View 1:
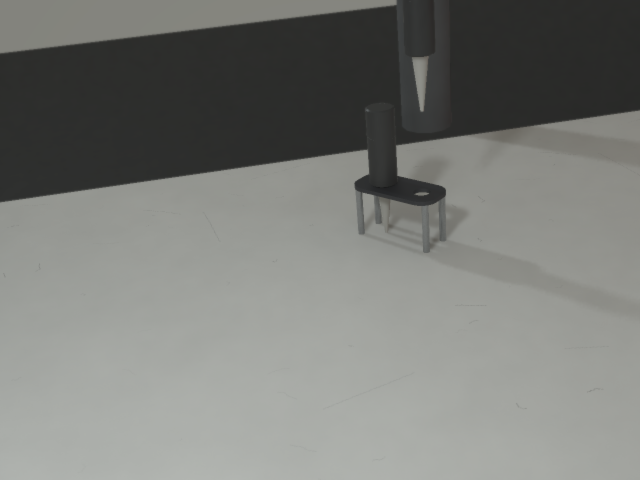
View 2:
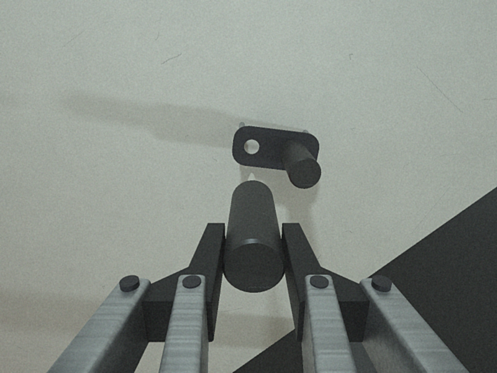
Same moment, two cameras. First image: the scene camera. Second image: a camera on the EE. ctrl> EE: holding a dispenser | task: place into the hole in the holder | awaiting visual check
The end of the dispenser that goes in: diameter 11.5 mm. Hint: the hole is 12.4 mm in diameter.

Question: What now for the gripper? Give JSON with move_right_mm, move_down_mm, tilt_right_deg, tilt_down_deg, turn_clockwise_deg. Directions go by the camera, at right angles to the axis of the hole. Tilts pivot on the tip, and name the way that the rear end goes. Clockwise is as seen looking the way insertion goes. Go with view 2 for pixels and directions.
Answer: {"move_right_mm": 0.3, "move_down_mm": -4.3, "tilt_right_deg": 0, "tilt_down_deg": 0, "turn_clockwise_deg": 0}
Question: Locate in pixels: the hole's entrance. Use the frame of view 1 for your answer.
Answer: (421,191)
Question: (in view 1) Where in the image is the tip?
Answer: (422,110)
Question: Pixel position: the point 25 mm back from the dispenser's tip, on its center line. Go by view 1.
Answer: (420,75)
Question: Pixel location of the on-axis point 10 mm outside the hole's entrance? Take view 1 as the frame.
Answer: (421,179)
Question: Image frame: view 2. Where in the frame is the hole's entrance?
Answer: (251,147)
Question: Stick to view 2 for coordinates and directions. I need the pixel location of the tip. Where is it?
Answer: (251,174)
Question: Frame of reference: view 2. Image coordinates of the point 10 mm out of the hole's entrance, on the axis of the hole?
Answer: (251,150)
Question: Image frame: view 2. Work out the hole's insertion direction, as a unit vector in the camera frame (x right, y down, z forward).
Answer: [0.00, -0.35, 0.94]
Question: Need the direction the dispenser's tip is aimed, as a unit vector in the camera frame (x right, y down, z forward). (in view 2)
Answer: [0.00, -0.35, 0.94]
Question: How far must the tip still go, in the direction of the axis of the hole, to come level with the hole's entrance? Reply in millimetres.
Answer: 59.1 mm
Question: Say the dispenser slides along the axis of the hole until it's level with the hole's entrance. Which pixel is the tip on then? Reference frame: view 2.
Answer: (251,152)
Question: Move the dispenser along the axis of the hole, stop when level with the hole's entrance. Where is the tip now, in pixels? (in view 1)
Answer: (424,189)
